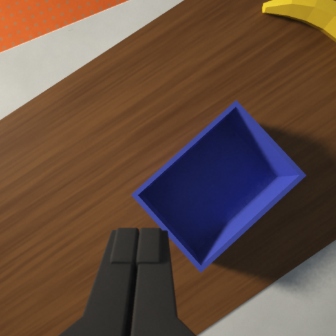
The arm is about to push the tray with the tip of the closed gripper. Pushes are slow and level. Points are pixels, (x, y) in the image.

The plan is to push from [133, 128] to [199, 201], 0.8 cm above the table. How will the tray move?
It slides, and turns counterclockwise by about 55° (seen from above).
